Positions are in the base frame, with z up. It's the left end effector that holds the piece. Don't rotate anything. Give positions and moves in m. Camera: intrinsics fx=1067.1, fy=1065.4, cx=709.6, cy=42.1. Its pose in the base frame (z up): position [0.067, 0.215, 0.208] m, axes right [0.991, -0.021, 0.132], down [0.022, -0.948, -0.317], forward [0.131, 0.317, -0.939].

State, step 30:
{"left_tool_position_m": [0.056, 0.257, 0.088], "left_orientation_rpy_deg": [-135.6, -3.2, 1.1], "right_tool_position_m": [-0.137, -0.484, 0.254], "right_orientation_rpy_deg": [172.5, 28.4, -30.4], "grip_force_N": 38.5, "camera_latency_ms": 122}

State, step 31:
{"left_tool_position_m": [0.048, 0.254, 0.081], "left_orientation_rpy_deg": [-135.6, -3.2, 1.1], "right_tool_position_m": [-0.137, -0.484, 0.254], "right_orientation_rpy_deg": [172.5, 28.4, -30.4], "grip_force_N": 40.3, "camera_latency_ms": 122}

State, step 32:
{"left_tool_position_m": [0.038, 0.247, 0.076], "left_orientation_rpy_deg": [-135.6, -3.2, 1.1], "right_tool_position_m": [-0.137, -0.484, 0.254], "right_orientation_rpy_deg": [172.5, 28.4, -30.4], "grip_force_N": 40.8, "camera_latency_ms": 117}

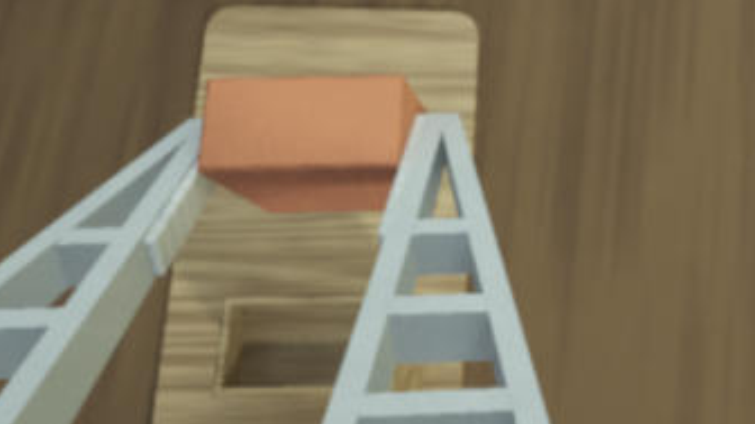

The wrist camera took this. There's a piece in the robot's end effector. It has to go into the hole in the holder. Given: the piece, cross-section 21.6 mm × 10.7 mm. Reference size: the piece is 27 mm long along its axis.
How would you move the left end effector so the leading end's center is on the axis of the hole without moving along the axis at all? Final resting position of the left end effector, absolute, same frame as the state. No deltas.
[0.029, 0.226, 0.076]

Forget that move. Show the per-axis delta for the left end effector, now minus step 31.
[-0.010, -0.007, -0.005]

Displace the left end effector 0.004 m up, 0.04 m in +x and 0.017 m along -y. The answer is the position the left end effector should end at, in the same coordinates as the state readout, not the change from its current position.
[0.078, 0.230, 0.080]

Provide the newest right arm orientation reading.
[172.5, 28.4, -30.4]
